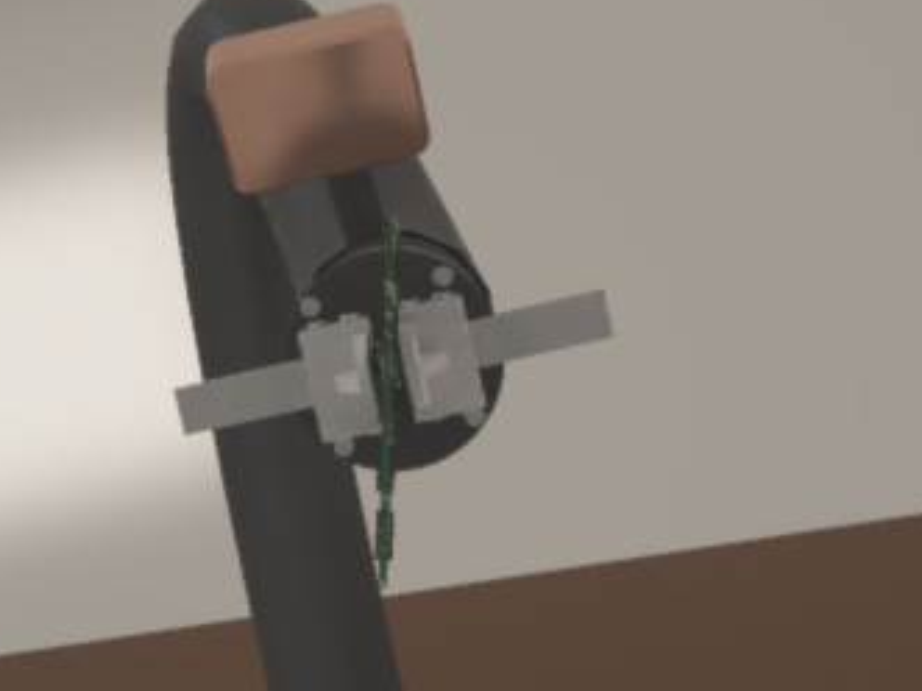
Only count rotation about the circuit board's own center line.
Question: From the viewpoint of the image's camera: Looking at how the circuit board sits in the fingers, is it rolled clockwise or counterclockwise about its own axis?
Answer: Clockwise
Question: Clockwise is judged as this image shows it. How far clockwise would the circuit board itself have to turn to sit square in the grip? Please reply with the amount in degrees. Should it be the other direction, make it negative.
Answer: -15
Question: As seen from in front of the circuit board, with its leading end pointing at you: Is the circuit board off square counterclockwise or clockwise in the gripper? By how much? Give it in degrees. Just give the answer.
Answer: Clockwise, 15°
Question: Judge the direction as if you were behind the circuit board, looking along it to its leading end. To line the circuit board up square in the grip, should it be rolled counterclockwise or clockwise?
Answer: Clockwise
